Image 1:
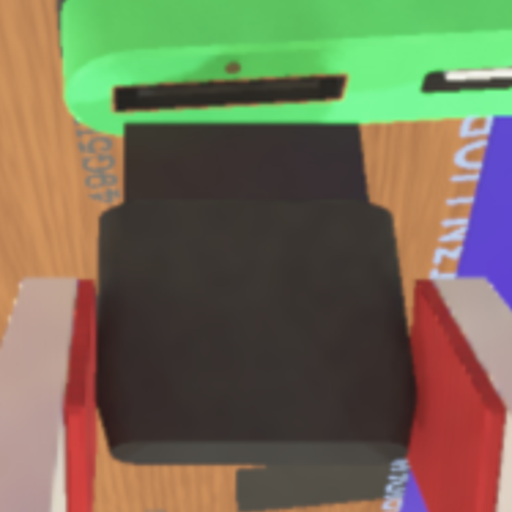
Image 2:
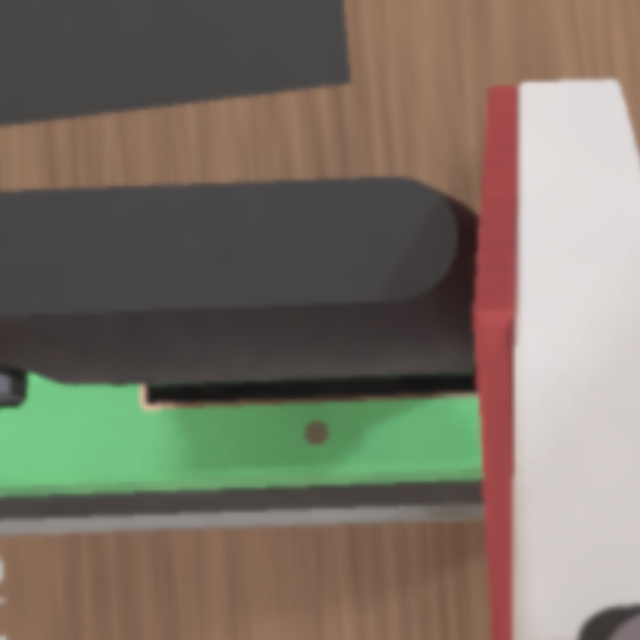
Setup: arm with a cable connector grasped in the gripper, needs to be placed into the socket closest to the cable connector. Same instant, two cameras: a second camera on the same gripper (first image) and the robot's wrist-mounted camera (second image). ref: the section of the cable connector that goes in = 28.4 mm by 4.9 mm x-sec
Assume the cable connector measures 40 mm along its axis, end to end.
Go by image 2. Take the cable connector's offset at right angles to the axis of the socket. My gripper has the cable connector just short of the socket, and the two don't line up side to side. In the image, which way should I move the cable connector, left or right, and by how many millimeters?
Right, 0.8 mm
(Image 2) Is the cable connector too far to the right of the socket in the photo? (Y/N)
N
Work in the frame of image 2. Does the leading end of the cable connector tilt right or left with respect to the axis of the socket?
Left
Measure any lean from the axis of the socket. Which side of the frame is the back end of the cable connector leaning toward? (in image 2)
Right
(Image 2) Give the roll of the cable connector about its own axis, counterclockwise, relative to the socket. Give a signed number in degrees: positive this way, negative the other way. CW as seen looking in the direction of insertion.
1
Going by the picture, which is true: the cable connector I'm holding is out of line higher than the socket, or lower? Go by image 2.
higher
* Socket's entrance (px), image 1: x=229, y=93
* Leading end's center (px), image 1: x=240, y=132
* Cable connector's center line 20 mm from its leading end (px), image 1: x=248, y=277
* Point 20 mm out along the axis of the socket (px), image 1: x=249, y=232
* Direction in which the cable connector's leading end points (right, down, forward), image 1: [0.00, -0.82, 0.57]
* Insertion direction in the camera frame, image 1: [-0.07, -0.82, 0.57]
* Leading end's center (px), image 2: x=293, y=349
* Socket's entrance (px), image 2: x=317, y=366
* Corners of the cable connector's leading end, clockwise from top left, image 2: x=113, y=325, x=473, y=311, x=474, y=373, x=111, y=387
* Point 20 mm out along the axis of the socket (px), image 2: x=255, y=330
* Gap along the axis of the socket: 5.4 mm
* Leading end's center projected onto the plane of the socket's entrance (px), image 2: x=308, y=358
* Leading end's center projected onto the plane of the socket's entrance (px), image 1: x=235, y=96
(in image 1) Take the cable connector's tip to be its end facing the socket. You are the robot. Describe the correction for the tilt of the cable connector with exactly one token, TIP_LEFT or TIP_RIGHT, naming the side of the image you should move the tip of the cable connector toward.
TIP_LEFT
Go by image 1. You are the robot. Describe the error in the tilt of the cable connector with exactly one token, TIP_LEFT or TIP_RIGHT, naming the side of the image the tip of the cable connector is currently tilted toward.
TIP_RIGHT
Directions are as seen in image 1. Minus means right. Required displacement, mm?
0.6 mm
